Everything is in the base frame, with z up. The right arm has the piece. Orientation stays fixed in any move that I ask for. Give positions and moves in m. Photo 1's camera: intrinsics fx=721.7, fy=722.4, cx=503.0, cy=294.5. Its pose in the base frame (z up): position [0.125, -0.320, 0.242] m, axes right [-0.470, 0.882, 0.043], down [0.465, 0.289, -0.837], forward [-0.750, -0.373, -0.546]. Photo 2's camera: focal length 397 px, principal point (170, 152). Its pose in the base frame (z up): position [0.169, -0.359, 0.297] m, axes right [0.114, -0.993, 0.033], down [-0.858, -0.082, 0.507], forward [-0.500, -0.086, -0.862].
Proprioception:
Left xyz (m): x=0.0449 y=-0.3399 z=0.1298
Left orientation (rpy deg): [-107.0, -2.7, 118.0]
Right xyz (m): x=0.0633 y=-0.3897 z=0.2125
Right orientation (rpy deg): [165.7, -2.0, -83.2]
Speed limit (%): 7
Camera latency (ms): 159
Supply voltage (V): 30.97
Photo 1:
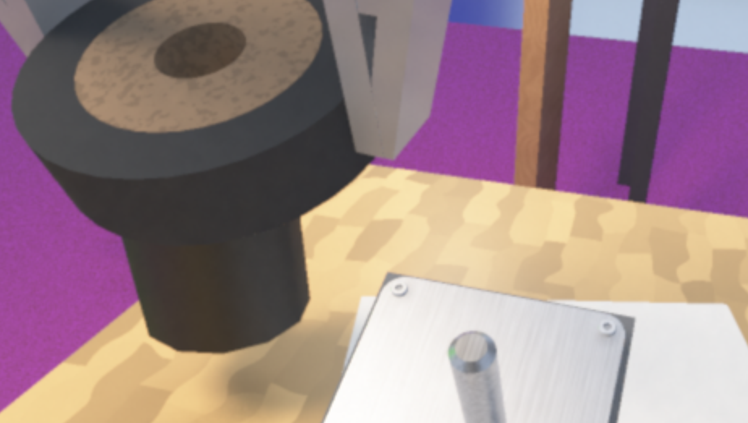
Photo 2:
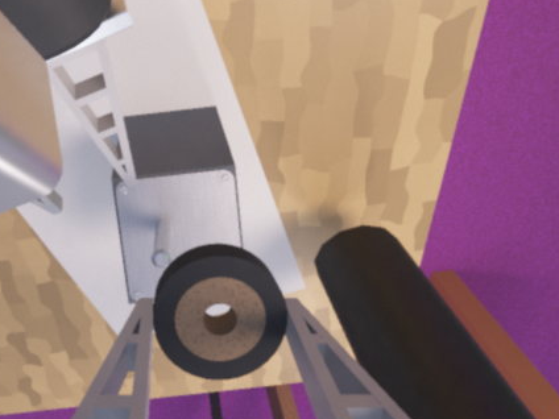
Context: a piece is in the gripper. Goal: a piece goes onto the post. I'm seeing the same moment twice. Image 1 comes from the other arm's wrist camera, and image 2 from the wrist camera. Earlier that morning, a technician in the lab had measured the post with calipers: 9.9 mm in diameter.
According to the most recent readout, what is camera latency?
159 ms
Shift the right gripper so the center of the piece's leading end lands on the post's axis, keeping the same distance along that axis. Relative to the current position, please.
x=-0.0132 y=0.0194 z=0.0036
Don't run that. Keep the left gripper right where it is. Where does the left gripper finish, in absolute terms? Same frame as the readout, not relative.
x=0.0449 y=-0.3399 z=0.1298
